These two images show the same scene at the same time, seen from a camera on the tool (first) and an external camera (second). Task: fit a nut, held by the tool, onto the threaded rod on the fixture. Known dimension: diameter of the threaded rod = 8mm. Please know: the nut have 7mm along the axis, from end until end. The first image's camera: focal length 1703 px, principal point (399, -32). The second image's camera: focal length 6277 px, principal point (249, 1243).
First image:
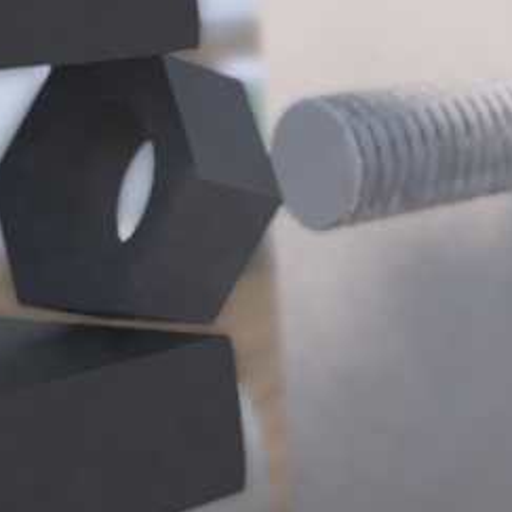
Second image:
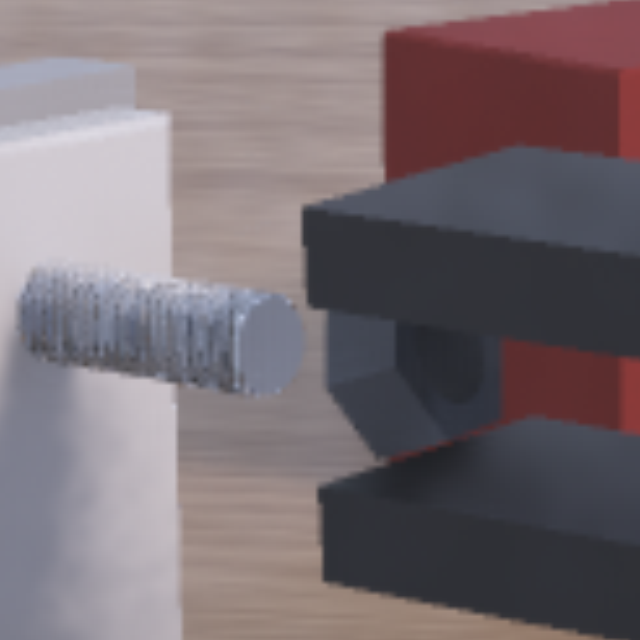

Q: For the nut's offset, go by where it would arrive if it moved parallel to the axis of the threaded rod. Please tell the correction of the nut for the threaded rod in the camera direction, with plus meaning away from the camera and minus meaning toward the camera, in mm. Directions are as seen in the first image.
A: +1 mm

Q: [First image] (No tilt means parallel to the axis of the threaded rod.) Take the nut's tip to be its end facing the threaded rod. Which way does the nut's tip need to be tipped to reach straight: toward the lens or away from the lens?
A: Toward the lens, by 13°.

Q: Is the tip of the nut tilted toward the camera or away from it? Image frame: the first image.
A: away

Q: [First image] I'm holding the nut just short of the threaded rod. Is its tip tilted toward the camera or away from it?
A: Away from the camera.

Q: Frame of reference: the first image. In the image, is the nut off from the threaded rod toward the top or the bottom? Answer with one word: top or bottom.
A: bottom

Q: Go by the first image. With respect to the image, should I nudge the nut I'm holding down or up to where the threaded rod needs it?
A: up

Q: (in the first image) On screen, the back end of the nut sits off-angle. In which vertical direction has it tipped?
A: Up
